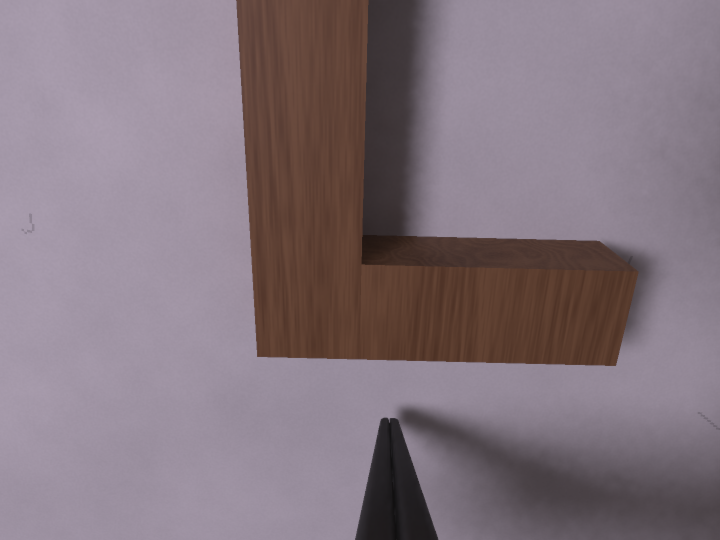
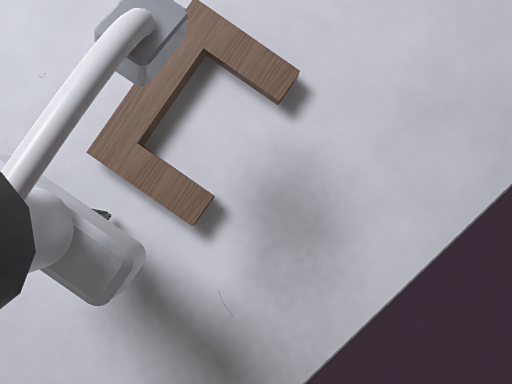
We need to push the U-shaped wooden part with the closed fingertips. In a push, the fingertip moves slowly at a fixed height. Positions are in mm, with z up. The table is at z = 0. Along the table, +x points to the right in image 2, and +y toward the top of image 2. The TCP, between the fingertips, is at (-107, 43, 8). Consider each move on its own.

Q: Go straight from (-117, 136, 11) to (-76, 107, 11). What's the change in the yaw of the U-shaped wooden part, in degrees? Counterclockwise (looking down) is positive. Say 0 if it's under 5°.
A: 16

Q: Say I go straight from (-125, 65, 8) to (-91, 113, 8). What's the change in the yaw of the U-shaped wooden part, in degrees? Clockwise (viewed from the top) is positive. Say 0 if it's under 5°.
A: 8

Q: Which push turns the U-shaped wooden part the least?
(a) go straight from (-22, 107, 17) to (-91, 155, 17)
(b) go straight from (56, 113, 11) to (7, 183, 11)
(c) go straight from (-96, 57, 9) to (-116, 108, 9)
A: (a)

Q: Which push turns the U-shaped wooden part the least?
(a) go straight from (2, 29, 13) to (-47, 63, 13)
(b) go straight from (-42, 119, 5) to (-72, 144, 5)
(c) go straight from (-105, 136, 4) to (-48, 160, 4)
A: (b)

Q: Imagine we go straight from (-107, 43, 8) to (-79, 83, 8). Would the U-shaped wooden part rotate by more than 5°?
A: No

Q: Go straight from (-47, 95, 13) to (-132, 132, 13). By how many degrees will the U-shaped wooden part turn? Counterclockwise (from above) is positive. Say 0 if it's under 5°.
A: -33

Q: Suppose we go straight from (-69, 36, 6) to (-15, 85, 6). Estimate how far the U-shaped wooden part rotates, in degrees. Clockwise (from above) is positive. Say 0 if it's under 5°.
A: -26

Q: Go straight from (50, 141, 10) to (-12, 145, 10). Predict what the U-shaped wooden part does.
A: It slides, and turns counterclockwise by about 20° (seen from above).

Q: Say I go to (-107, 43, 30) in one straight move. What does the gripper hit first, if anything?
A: Nothing
